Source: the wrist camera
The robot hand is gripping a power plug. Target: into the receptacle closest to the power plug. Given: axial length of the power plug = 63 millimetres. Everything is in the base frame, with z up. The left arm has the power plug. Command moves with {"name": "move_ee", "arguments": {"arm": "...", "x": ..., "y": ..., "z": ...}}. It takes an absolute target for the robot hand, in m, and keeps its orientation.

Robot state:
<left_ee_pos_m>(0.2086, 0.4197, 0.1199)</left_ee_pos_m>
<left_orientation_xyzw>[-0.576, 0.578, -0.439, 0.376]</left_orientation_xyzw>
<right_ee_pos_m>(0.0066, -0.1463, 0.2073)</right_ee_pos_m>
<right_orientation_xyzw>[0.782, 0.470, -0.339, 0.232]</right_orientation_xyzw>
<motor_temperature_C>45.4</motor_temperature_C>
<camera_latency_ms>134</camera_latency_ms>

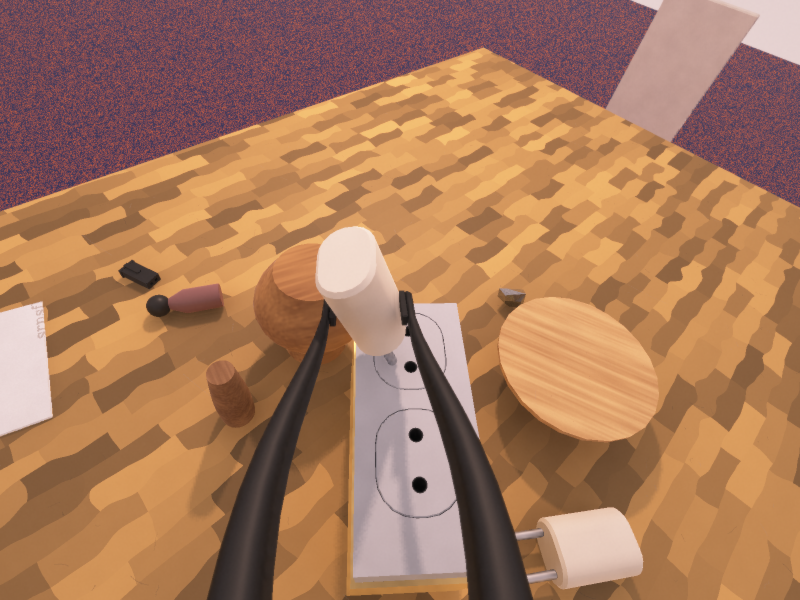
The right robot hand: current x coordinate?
0.0066

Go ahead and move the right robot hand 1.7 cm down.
{"name": "move_ee", "arguments": {"arm": "right", "x": 0.0066, "y": -0.1463, "z": 0.1903}}
